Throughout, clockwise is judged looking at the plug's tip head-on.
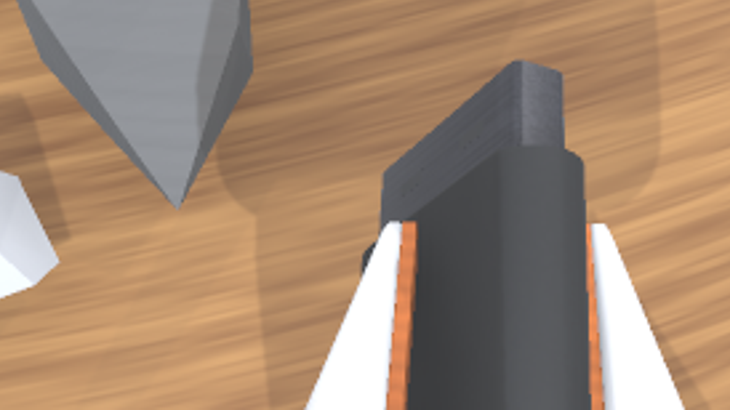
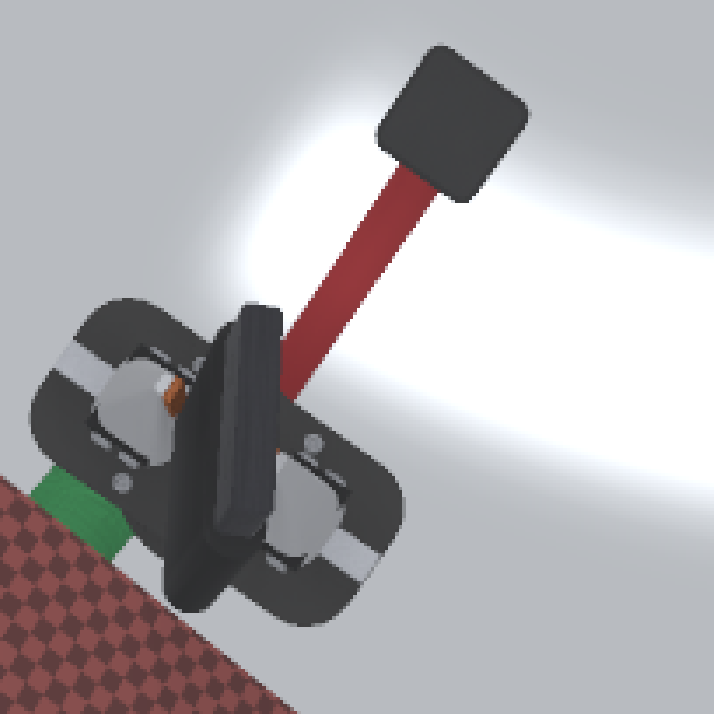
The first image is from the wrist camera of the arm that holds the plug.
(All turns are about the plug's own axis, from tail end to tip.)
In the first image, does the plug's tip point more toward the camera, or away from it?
away
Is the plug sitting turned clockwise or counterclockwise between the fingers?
counterclockwise
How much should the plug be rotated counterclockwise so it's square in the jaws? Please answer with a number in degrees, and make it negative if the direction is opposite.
-29.3
